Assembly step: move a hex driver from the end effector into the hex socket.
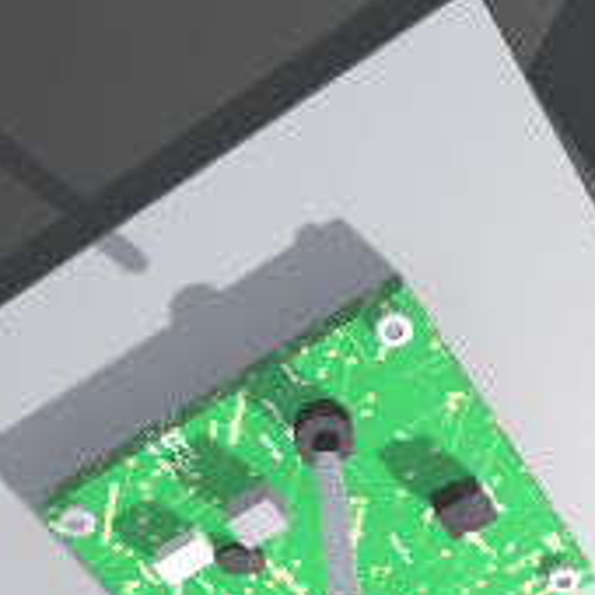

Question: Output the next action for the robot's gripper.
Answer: It's lined up and straight, so slide it straight in.
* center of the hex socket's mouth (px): (325, 442)
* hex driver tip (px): (327, 460)
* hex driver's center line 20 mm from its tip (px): (335, 521)
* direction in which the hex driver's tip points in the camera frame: [-0.03, -0.52, 0.86]
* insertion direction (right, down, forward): [-0.03, -0.52, 0.86]
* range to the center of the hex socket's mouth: 22.6 cm
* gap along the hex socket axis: 0.007 m
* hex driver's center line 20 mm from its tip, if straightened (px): (335, 521)
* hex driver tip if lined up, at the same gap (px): (327, 460)
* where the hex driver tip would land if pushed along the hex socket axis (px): (324, 442)
